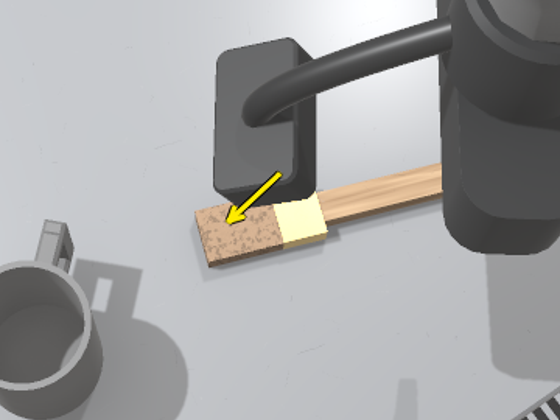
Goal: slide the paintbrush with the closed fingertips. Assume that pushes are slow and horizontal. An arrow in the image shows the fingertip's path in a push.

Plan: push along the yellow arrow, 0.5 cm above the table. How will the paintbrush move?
It slides, and turns counterclockwise by about 10° (seen from above).
